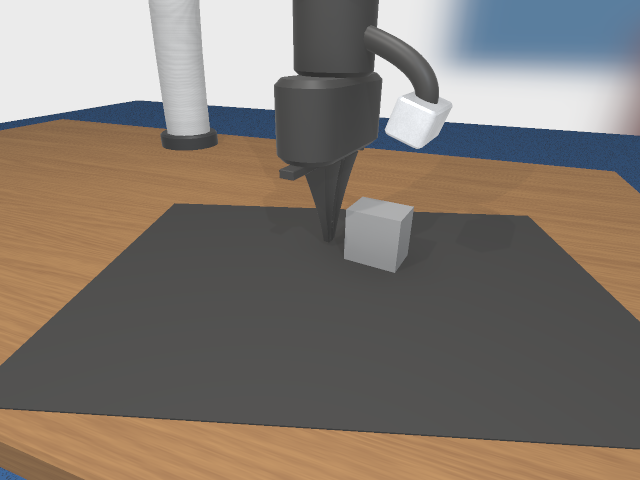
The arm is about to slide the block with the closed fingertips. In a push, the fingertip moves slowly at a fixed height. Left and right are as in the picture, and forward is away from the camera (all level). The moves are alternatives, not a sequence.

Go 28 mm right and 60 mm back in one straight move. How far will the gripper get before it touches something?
About 21 mm

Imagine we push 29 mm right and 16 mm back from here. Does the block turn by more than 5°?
No

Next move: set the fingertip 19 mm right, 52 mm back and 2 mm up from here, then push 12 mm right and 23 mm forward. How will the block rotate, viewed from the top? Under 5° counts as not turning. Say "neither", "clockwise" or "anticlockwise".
neither

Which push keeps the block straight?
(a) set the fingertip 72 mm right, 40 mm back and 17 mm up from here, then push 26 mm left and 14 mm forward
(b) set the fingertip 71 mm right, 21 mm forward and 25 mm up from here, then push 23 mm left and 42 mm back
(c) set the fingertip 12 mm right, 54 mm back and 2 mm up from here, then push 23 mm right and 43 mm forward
(a)

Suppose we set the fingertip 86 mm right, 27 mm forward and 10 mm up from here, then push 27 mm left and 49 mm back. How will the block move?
It slides, and turns clockwise by about 35° (seen from above).

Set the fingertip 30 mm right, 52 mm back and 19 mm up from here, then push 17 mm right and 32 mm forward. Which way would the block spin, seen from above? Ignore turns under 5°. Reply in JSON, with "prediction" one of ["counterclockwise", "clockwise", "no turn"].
{"prediction": "counterclockwise"}

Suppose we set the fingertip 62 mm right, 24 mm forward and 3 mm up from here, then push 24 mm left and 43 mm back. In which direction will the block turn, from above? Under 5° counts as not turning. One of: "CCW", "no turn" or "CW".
no turn

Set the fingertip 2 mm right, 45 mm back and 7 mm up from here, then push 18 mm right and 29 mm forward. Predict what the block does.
It slides, and turns clockwise by about 45° (seen from above).

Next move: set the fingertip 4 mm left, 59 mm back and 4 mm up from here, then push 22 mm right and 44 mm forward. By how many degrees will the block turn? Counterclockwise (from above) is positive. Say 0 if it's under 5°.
-46

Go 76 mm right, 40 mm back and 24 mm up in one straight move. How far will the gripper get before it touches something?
About 18 mm

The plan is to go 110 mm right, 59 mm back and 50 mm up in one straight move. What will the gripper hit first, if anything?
The block
